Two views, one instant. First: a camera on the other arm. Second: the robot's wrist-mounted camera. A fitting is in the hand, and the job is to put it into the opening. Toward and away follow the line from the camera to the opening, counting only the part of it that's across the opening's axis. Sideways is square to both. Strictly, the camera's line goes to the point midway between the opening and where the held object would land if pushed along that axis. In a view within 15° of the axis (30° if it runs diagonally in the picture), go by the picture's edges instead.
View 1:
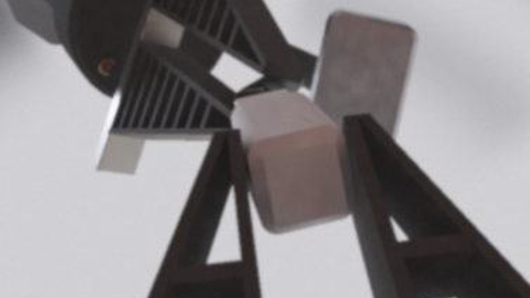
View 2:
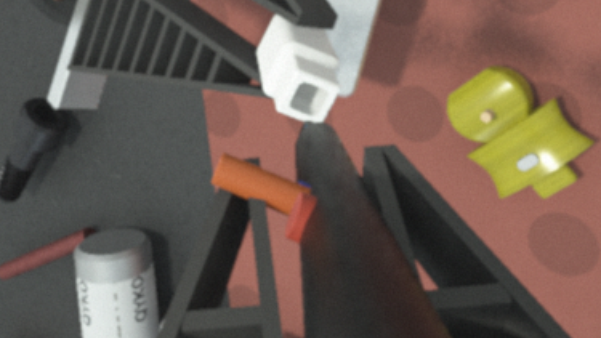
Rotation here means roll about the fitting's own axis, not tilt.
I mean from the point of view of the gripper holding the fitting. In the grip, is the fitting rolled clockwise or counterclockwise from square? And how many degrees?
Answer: 28 degrees clockwise
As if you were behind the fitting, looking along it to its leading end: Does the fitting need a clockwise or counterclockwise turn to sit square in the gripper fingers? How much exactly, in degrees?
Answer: 28 degrees counterclockwise
